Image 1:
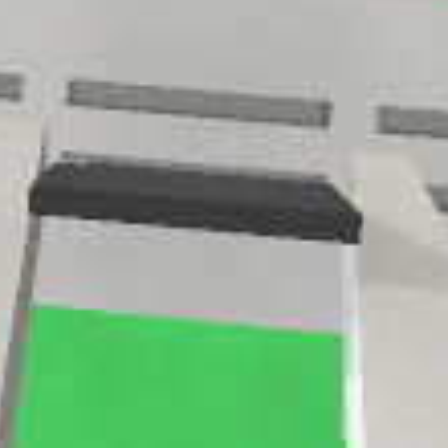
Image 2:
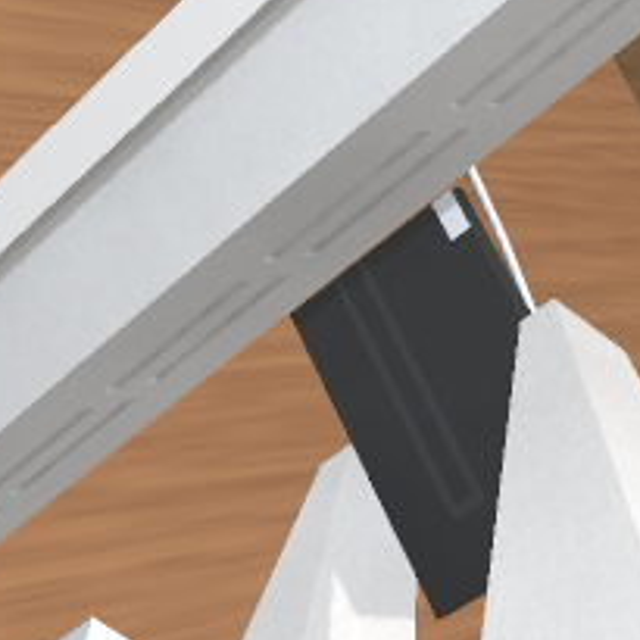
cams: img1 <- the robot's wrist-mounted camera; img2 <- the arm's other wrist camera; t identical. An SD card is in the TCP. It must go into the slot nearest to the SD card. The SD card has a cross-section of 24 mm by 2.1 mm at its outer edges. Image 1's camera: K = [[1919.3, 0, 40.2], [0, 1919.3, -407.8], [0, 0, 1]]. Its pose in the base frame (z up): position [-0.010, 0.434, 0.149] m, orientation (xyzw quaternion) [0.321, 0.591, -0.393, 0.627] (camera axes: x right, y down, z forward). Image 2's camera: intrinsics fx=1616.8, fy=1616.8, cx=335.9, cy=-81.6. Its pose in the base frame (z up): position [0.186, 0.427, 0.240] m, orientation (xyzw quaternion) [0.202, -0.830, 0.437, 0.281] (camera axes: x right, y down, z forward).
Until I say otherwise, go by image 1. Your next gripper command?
It's lined up and straight, so guide it straight in.
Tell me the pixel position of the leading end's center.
(193, 183)
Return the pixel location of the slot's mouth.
(193, 177)
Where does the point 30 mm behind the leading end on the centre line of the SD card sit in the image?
(193, 212)
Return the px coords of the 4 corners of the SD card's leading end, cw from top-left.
(59, 159), (330, 183), (329, 208), (57, 183)
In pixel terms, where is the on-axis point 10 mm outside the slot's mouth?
(193, 185)
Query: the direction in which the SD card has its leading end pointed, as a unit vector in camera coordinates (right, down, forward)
[0.08, 0.23, 0.97]
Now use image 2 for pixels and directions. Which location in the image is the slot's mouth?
(345, 197)
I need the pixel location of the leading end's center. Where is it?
(372, 251)
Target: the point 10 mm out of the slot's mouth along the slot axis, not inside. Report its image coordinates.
(391, 286)
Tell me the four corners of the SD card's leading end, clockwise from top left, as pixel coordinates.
(288, 313), (449, 187), (461, 186), (302, 311)
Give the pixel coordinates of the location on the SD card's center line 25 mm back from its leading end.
(496, 490)
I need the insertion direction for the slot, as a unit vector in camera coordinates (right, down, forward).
[-0.44, -0.79, 0.43]
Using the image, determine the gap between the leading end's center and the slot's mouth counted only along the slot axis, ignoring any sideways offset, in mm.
6.2 mm
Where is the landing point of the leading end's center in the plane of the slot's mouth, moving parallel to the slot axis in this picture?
(344, 198)
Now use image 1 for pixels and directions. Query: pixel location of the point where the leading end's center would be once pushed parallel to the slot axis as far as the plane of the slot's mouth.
(193, 178)
